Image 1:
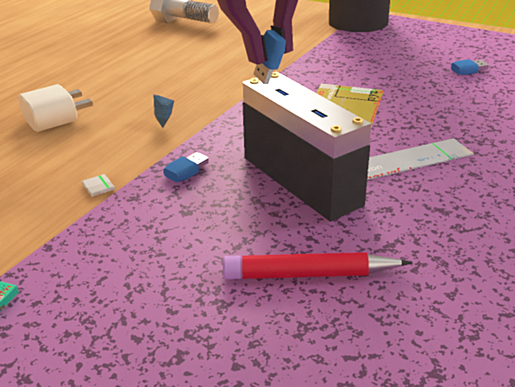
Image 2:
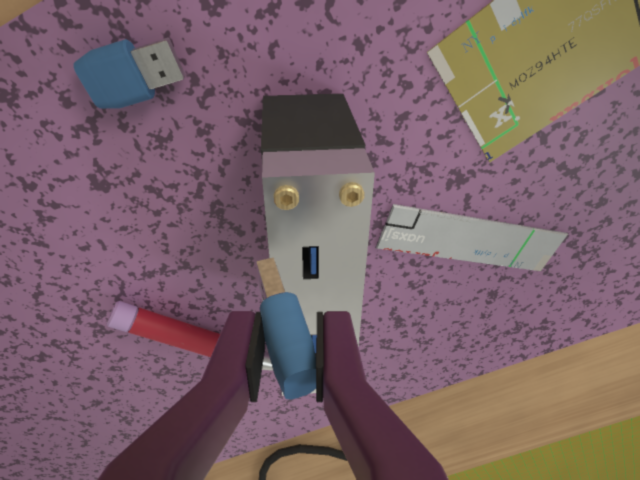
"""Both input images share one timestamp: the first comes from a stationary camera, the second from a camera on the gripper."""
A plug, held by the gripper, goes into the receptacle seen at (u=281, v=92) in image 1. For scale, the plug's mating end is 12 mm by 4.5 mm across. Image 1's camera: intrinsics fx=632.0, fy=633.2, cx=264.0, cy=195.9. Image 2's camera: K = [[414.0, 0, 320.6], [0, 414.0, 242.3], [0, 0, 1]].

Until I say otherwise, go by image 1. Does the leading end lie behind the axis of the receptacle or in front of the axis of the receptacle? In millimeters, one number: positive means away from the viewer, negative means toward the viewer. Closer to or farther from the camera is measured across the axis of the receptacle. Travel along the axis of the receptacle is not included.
-2.1

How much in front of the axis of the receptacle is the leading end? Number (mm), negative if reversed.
2.1

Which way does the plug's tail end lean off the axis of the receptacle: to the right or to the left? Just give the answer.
right

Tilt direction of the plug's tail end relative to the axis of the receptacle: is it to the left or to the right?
right

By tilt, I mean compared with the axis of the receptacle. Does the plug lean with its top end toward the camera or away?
toward

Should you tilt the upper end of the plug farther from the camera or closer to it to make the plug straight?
farther

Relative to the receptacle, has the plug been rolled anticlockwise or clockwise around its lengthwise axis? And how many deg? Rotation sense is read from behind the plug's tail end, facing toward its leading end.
0°
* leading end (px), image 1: [260, 79]
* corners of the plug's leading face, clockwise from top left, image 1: [252, 74], [258, 74], [268, 84], [263, 84]
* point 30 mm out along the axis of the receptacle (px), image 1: [282, 46]
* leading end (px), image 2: [266, 272]
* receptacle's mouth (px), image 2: [310, 263]
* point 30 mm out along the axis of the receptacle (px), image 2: [321, 349]
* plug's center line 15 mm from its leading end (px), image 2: [282, 323]
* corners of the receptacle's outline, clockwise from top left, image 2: [301, 246], [319, 245], [319, 278], [302, 279]
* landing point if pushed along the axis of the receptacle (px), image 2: [266, 249]
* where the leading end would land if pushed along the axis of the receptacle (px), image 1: [261, 93]

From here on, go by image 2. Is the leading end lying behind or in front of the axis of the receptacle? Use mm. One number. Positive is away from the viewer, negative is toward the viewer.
-6.0

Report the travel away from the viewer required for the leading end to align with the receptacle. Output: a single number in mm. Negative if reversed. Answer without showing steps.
6.0

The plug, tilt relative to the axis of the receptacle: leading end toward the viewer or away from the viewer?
toward

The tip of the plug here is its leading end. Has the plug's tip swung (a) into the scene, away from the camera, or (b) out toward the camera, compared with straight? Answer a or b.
b

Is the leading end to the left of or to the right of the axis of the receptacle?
left

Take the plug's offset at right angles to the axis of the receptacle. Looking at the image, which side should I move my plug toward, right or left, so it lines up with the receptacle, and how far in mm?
Right, 12.0 mm
